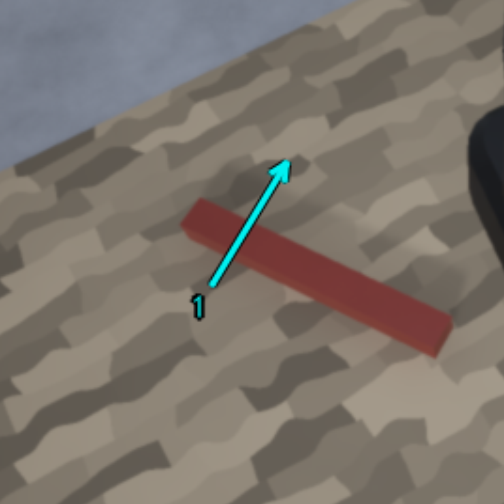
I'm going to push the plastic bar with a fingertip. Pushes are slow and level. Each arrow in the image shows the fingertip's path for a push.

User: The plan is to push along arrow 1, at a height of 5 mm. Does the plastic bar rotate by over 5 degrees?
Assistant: Yes.
